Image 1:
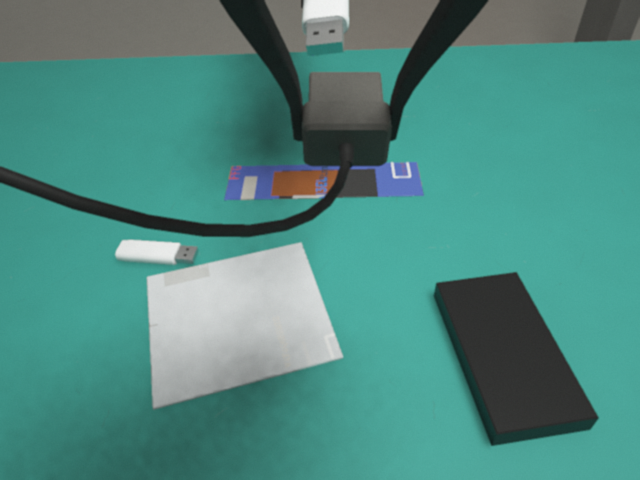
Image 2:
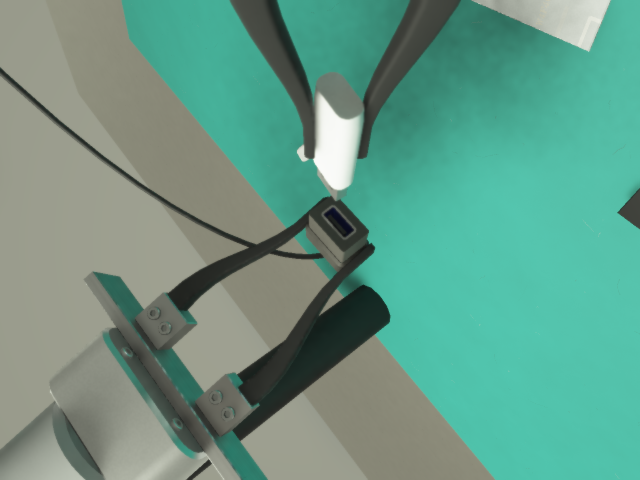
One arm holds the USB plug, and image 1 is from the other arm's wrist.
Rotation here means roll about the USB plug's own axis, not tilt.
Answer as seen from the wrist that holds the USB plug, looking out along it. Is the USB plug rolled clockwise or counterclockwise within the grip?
Counterclockwise
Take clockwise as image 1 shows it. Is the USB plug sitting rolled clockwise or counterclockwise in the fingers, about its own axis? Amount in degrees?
Clockwise, 32°
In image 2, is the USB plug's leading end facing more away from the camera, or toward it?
Away
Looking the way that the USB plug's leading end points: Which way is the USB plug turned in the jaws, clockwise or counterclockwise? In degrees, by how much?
Counterclockwise, 32°
